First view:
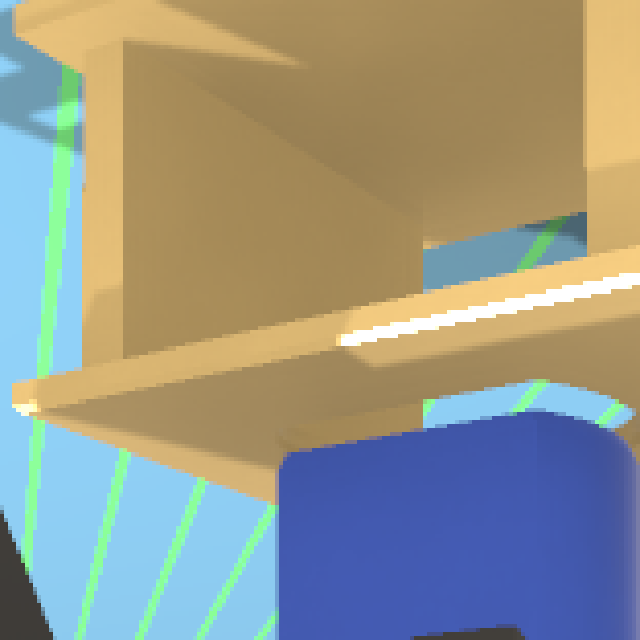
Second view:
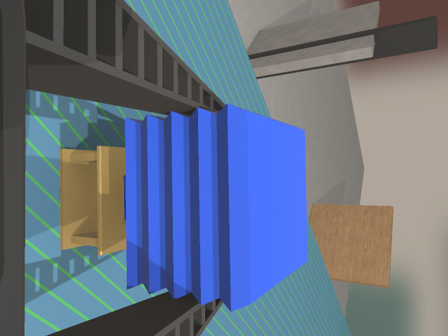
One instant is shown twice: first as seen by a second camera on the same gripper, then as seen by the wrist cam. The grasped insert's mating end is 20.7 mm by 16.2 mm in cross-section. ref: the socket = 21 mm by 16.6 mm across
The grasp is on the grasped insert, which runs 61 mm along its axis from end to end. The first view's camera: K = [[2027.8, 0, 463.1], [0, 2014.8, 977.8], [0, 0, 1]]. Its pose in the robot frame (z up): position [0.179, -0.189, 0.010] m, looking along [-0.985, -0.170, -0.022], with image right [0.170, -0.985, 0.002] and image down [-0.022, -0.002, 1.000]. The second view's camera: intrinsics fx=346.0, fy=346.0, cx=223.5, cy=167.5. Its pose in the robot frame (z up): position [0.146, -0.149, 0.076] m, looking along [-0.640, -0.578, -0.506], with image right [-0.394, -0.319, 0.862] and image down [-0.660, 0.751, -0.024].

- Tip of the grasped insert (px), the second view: x=134, y=196
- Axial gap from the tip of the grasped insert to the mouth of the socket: 1.9 mm
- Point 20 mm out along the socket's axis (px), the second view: x=174, y=200
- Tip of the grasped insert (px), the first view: x=458, y=456

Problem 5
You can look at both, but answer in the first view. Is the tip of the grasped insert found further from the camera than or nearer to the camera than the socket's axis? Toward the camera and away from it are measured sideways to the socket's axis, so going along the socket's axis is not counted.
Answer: Nearer

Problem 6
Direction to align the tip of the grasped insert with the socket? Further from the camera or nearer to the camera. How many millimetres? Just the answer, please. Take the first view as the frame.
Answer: Further, 2.0 mm
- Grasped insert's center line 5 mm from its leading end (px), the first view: x=458, y=543
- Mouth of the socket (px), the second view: x=134, y=198
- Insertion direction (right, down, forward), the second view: [-0.86, 0.02, 0.51]
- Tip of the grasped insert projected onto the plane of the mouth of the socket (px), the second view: x=131, y=196
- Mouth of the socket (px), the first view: x=458, y=434
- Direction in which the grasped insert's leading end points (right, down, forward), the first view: [0.00, -1.00, 0.02]
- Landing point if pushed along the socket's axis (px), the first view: x=458, y=424
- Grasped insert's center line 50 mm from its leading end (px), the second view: x=249, y=199

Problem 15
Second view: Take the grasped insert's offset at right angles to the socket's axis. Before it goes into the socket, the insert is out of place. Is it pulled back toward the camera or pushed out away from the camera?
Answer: Pulled back

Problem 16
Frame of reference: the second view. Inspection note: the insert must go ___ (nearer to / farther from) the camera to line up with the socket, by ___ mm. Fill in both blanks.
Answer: Farther from, 1.8 mm
